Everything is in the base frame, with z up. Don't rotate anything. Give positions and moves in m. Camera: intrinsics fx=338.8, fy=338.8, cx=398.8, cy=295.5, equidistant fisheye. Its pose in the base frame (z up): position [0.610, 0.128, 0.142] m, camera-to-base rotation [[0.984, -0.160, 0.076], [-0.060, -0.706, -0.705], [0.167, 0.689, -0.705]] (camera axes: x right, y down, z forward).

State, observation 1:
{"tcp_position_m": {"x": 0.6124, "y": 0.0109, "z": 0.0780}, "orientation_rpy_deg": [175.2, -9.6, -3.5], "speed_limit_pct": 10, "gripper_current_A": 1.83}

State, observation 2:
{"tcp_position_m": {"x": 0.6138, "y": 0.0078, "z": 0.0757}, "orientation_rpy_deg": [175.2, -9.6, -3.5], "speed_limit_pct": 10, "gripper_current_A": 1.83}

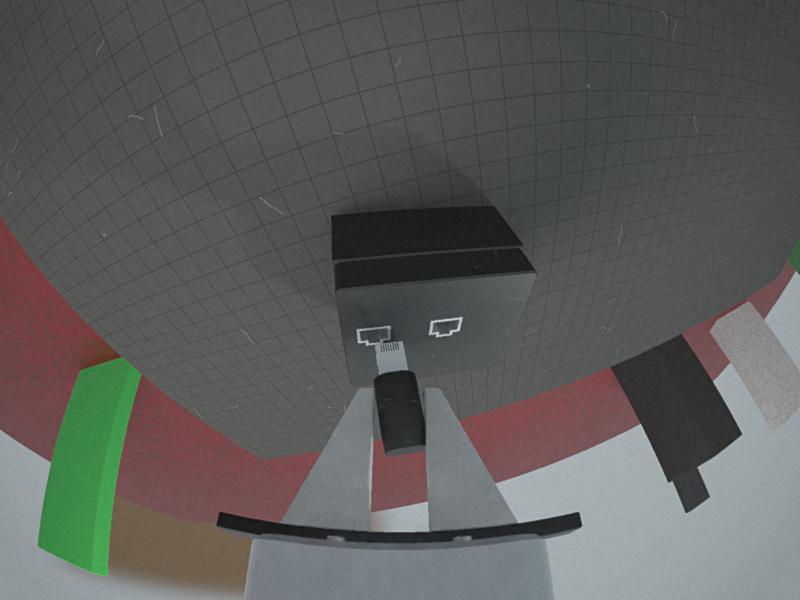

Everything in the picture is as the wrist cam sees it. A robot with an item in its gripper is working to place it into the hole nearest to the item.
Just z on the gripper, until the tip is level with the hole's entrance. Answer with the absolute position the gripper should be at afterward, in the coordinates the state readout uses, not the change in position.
{"x": 0.6138, "y": 0.0078, "z": 0.0722}
